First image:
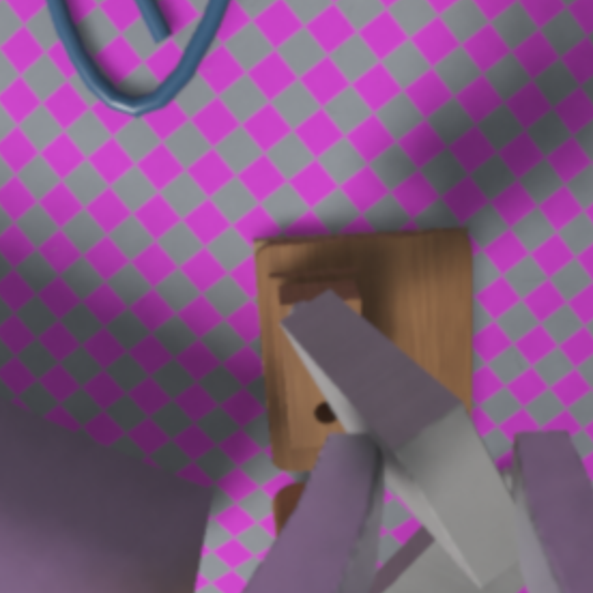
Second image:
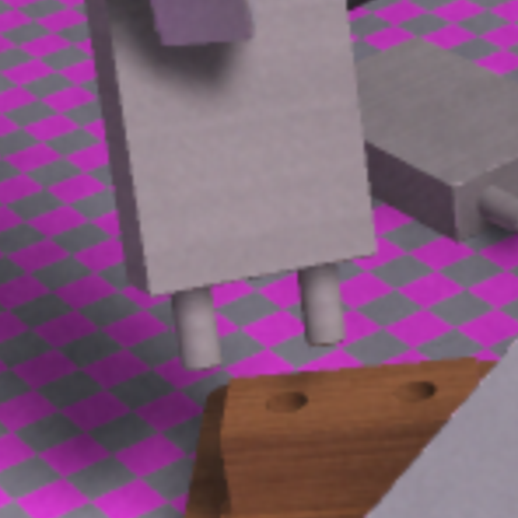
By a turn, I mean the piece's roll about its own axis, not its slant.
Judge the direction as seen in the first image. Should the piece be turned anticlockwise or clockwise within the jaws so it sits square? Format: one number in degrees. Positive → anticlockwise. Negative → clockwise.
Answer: -25
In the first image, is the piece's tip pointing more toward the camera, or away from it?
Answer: Away
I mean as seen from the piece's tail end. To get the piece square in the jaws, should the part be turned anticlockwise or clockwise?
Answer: Clockwise
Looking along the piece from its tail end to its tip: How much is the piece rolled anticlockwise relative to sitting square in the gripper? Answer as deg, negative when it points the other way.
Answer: 25
